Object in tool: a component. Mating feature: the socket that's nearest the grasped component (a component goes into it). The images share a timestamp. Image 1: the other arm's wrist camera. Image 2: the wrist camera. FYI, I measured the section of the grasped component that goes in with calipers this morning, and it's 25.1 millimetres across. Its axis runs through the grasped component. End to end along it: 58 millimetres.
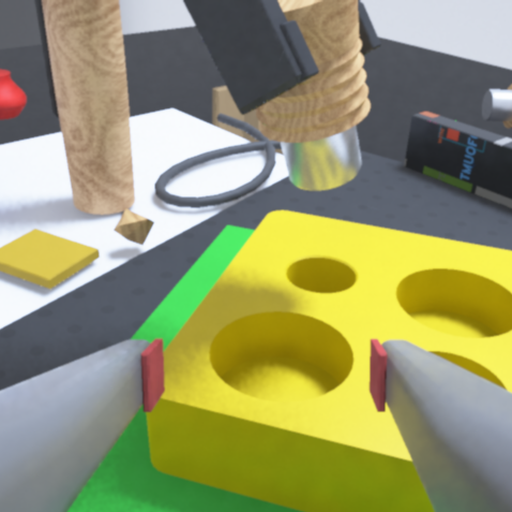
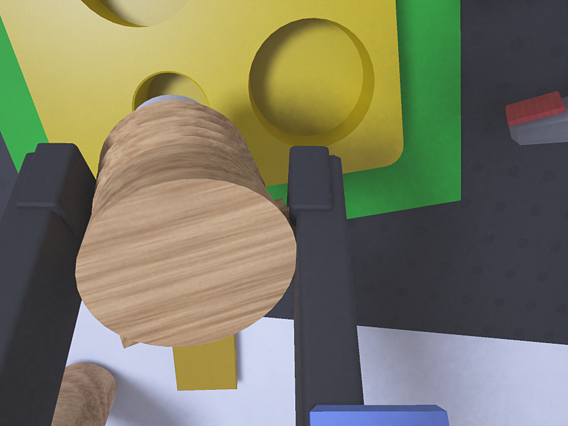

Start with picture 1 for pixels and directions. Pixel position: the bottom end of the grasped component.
(325, 171)
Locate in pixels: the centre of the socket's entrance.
(321, 273)
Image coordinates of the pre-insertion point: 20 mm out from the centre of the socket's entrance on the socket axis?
(325, 227)
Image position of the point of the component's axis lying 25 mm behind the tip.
(311, 101)
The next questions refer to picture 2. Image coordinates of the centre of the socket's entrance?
(171, 111)
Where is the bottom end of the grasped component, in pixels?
(173, 136)
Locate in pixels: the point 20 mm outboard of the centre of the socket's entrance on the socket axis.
(160, 122)
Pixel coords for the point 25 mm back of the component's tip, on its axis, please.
(179, 180)
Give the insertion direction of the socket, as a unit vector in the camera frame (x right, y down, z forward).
[-0.04, -0.40, 0.92]
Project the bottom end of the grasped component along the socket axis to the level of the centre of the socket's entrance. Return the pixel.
(195, 107)
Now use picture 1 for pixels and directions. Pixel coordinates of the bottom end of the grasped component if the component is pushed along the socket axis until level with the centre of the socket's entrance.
(315, 285)
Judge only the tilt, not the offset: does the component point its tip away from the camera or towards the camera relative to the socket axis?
Away
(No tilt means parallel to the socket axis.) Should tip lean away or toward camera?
toward
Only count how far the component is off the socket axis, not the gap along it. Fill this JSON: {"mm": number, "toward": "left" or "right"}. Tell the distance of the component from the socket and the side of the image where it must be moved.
{"mm": 2.0, "toward": "right"}
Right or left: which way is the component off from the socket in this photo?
It's off to the left.
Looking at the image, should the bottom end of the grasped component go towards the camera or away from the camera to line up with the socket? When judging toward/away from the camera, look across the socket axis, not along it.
Away
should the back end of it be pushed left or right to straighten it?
right
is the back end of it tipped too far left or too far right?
left
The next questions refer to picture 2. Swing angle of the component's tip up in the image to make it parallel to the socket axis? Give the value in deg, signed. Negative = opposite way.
-11
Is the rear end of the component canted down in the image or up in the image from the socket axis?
Down
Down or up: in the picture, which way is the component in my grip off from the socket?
up
